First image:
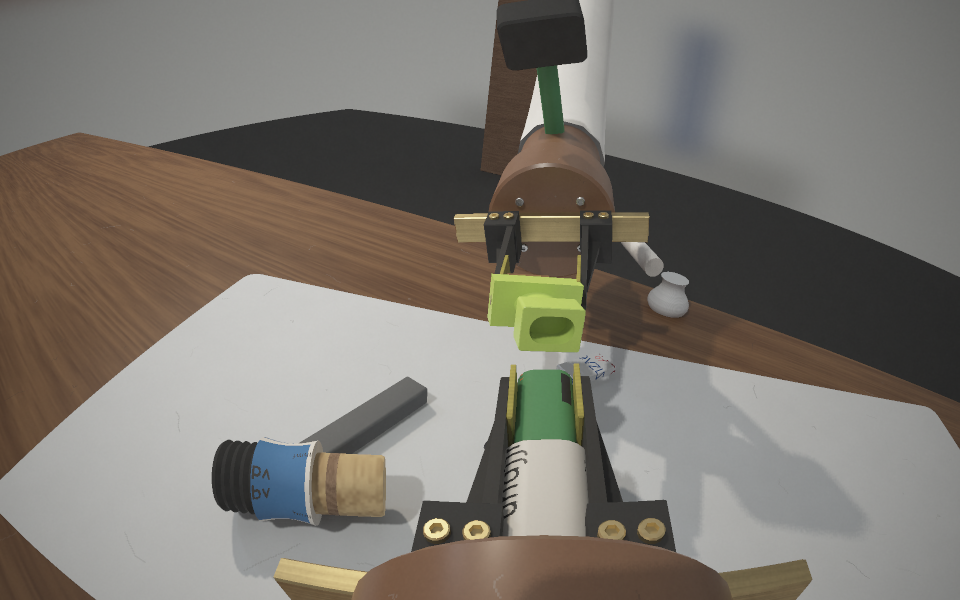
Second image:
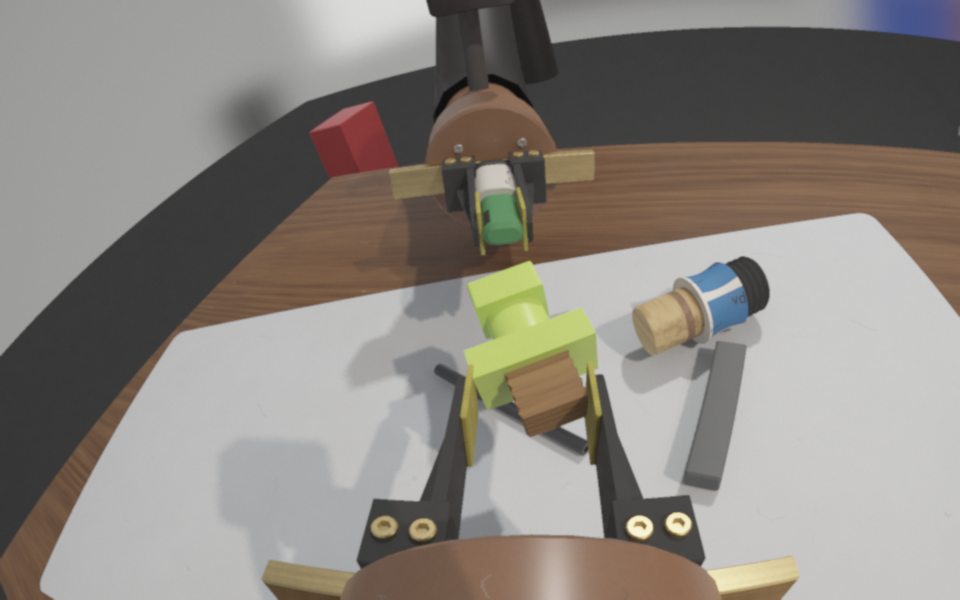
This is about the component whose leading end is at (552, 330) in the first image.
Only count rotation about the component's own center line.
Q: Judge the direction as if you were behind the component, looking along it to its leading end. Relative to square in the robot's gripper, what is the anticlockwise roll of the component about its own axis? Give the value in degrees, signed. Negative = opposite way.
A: 8
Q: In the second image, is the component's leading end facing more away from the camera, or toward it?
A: Away
